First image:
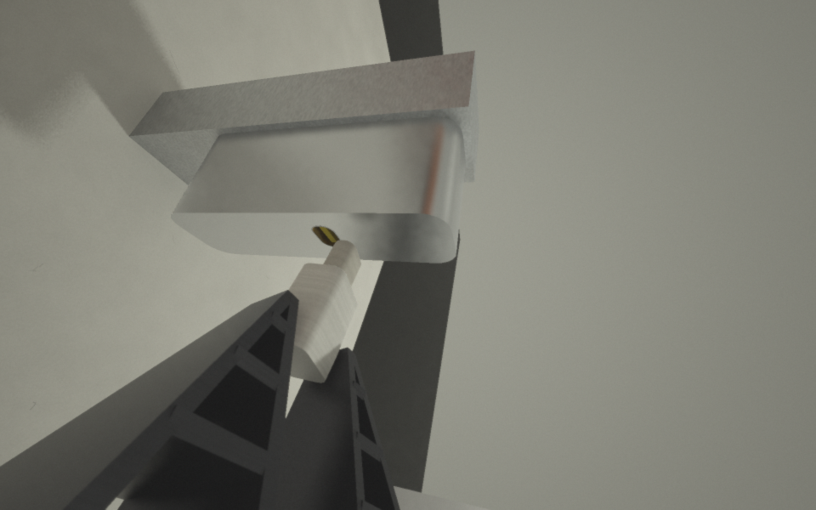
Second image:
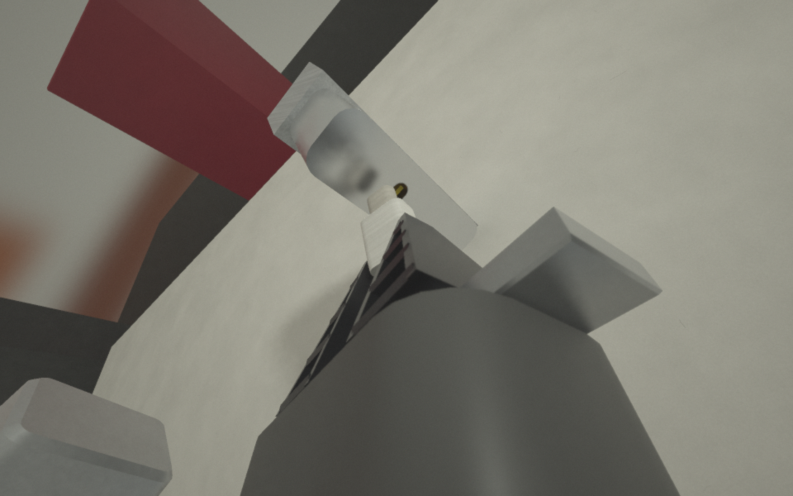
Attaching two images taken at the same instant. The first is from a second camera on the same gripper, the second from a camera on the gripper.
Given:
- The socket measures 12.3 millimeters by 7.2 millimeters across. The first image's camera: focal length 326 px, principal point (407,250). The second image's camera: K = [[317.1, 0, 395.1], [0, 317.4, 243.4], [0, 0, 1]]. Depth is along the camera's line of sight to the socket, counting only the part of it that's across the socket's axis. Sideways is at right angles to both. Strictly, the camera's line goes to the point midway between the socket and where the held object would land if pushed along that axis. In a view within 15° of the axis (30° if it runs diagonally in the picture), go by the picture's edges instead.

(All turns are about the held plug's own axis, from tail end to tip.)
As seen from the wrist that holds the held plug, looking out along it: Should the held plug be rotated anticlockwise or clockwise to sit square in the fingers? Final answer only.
anticlockwise

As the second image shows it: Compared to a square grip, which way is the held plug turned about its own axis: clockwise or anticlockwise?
clockwise

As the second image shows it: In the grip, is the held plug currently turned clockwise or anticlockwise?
clockwise
